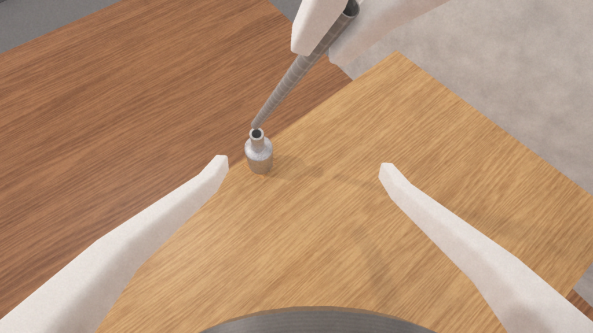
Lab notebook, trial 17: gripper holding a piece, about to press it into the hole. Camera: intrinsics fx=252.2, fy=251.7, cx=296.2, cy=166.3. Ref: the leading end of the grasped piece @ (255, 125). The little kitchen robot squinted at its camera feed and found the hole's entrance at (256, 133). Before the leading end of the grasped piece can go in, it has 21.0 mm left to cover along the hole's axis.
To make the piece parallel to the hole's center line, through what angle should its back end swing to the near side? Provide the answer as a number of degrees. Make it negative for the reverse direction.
-14
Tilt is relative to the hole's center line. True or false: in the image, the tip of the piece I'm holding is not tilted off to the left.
False
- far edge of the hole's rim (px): (255, 129)
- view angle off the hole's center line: 25°
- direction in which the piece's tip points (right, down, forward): [-0.34, 0.09, 0.94]
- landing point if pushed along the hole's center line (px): (256, 135)
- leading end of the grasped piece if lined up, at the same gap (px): (255, 123)
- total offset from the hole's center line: 1 mm
